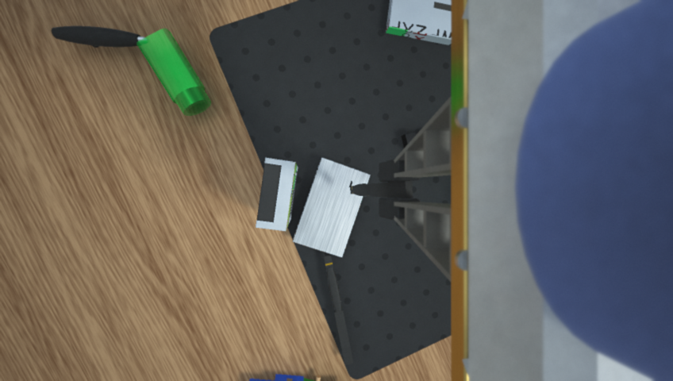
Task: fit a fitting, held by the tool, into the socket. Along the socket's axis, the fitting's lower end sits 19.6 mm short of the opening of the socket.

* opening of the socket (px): (351, 184)
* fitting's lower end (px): (350, 189)
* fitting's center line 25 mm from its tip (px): (361, 189)
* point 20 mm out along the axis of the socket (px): (355, 184)
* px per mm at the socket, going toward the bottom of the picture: 1.2
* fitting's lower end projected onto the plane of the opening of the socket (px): (346, 189)
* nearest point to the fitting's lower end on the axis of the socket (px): (355, 184)
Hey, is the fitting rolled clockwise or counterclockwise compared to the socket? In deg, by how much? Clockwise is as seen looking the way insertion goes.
Hard to tell from this view: somewhere between 10° counterclockwise and 43° counterclockwise. I'd look again from closer, or from another side.
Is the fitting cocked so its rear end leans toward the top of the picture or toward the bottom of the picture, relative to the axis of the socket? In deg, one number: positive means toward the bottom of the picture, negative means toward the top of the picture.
-1
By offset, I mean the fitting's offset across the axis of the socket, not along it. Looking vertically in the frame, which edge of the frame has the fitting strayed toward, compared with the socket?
The bottom edge
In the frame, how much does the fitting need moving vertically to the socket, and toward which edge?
4 mm, toward the top edge
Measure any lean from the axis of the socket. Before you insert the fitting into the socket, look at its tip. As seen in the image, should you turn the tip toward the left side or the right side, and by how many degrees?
The right side, 6 degrees
